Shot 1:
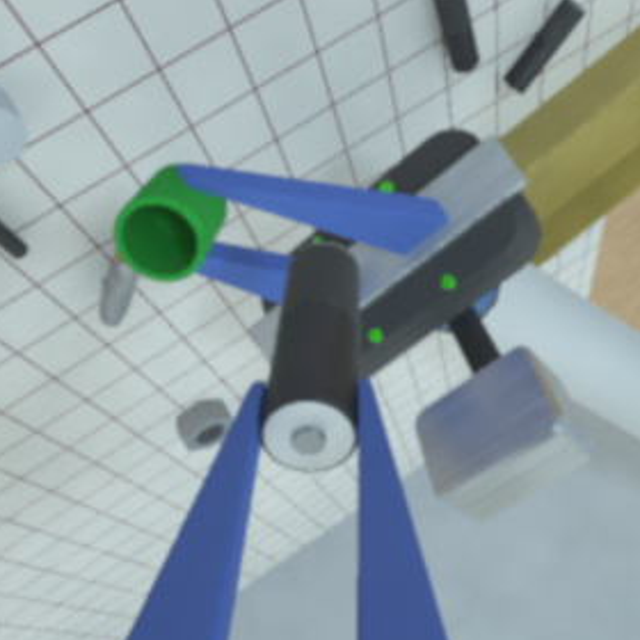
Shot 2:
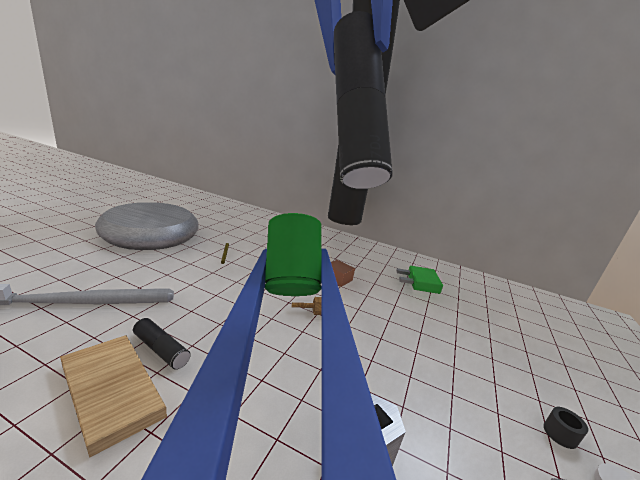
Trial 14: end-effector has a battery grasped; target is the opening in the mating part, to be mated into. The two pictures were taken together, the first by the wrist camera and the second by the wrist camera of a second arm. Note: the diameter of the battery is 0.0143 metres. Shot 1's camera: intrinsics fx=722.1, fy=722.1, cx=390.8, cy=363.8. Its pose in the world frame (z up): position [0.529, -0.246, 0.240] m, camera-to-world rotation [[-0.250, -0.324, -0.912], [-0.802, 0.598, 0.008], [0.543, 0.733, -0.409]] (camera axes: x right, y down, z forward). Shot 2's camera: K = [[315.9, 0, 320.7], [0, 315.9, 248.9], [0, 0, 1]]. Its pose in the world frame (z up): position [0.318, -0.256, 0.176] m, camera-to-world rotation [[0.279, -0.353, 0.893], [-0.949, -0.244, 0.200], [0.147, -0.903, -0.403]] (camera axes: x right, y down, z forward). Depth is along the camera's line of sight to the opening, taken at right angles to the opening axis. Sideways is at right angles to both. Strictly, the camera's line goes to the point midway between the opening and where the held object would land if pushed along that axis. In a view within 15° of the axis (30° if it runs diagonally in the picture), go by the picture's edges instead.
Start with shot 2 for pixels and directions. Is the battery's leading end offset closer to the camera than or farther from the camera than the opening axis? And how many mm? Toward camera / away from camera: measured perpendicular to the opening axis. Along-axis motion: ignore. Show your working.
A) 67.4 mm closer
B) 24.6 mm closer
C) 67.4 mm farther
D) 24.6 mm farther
Shot 2: tip at [366, 178], opening at [295, 223]
Shot 1: tip at [324, 272], opening at [159, 240]
Let g be the gap along the axis, d the offset away from shot 2's camera, and s the offset to the right in shot 2
s ≈ 21.9 mm
In shot 2 it looks 13.0 mm out along the axis: 0.92 g - 0.38 d + 0.04 s = 13.0
In shot 1 it looks 28.5 mm across the axis (right is positive): -0.98 d + 0.2 s = 28.5
Solving: g = 3.0 mm, d = -24.6 mm
Final answer: B
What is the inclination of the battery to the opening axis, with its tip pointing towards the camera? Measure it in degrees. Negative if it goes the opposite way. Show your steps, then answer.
Tip at [366, 178]
50 mm back along its center line: [356, 32]
If it were straight, that would be at [359, 42]
The difference has a component of 10.5 px closer to the camera
At about 2.99 px/mm, that's 10.5 / 2.99 = 3.5 mm
Its back end leans asin(3.5 / 50) = 4° that way, so its tip points farther from the camera
Final answer: -4
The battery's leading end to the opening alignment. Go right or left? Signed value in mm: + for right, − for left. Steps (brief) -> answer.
Tip at [366, 178], opening at [295, 223]
Gap along the axis ≈ 2.9 mm
Pushed straight in, it lands at [366, 188]
Its miss has a component of 70.8 px right
Scale that way ≈ 3.23 px/mm
Offset = 70.8 / 3.23 = 21.9 mm
Final answer: -21.9
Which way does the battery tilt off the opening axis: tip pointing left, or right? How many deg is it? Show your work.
Tip at [366, 178]
50 mm back along its center line: [356, 32]
If it were straight, that would be at [359, 42]
The difference has a component of 4.4 px left
At about 3.15 px/mm, that's 4.4 / 3.15 = 1.4 mm
Its back end leans asin(1.4 / 50) = 2° that way, so its tip points right
Final answer: 2° right
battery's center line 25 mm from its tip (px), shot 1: [317, 341]
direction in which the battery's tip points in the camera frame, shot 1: [-0.03, -0.58, 0.82]
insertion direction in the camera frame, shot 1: [-0.01, -0.52, 0.86]
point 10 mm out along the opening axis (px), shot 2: [295, 197]
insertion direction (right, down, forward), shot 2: [0.00, 0.95, -0.31]
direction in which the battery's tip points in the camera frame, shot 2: [0.03, 0.97, -0.24]
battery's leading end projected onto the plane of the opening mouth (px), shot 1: [325, 266]
